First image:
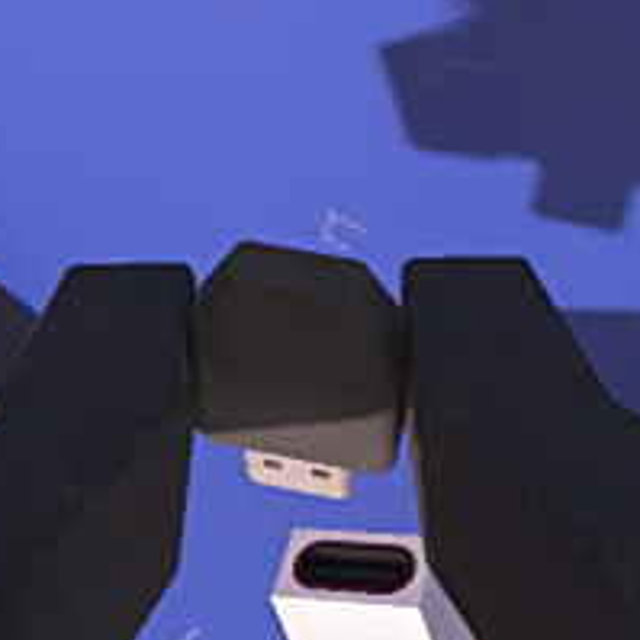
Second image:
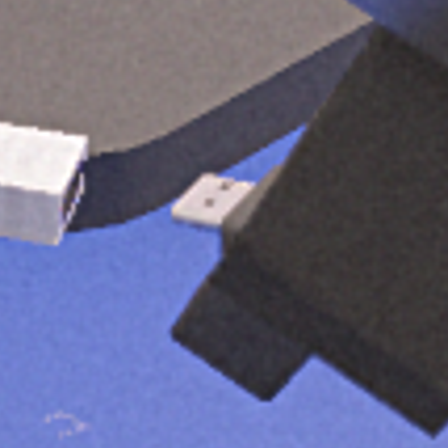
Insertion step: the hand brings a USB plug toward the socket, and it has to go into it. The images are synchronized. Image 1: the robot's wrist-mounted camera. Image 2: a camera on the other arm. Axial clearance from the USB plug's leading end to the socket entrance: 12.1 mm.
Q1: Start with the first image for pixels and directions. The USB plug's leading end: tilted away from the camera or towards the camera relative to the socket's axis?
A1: away

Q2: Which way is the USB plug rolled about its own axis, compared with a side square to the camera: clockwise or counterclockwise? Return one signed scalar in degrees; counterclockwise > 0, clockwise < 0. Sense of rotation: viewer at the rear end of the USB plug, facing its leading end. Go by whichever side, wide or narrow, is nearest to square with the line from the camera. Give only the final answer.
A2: -13.5

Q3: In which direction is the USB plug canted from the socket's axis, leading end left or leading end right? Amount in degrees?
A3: left, 10.5°

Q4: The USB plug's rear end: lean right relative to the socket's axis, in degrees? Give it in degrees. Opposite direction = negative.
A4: +10.5

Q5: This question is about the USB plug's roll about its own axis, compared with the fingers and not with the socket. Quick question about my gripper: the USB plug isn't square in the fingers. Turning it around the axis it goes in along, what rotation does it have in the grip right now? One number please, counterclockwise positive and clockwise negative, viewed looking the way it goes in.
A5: -13.4°

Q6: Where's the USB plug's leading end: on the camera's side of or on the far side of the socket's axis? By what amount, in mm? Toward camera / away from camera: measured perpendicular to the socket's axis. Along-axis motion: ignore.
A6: 0 mm
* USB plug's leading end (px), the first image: (301, 476)
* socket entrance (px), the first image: (353, 567)
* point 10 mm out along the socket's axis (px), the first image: (321, 483)
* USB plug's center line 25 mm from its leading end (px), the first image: (297, 282)
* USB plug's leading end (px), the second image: (189, 198)
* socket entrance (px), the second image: (71, 191)
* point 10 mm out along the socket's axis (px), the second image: (166, 207)
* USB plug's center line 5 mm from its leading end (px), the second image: (233, 208)
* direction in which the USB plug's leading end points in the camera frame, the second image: [-0.76, -0.19, 0.62]
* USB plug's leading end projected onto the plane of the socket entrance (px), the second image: (74, 179)
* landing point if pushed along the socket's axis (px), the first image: (341, 578)

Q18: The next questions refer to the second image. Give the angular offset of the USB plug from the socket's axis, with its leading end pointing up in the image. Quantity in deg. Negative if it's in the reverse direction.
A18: +2.8

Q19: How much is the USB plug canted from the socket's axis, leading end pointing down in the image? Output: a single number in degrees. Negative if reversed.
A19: -2.8
